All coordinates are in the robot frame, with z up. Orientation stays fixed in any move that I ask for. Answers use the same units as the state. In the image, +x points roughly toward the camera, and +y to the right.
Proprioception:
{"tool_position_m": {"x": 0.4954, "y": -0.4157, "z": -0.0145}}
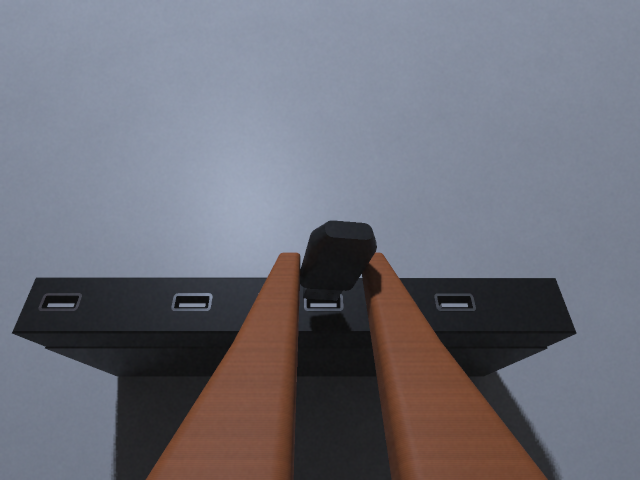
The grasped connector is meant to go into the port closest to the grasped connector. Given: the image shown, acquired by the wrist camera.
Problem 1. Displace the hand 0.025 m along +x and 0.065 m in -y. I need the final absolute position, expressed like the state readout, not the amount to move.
{"x": 0.5204, "y": -0.4807, "z": -0.0145}
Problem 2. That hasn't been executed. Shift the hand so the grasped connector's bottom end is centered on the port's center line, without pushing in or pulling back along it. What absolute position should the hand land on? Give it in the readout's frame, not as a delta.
{"x": 0.4953, "y": -0.4142, "z": -0.0145}
